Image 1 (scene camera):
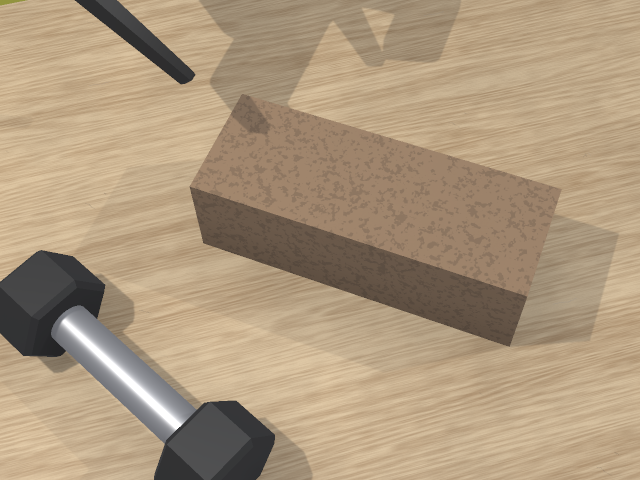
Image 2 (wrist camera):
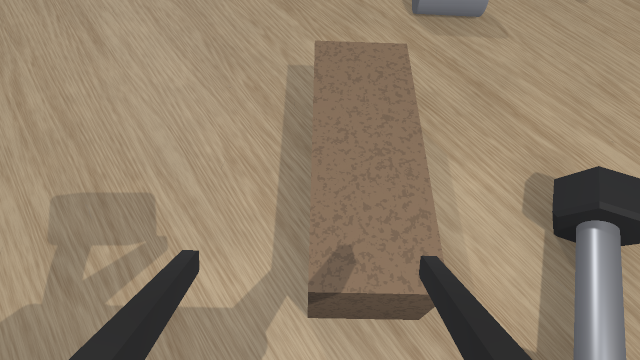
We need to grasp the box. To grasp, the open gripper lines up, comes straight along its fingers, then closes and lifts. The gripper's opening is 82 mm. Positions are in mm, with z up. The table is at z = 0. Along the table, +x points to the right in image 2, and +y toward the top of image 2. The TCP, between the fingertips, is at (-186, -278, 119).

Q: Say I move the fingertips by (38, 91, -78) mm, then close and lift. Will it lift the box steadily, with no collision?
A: Yes.

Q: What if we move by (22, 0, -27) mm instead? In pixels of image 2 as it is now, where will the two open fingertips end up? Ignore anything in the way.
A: (265, 282) and (453, 286)

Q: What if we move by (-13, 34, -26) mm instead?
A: (197, 208) and (369, 212)

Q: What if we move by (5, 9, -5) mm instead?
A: (218, 241) and (424, 246)

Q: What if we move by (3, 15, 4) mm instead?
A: (212, 217) and (425, 223)

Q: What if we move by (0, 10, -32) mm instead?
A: (220, 261) and (398, 266)

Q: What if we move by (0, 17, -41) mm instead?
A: (225, 254) and (393, 258)

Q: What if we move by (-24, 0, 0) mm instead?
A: (133, 259) and (355, 264)
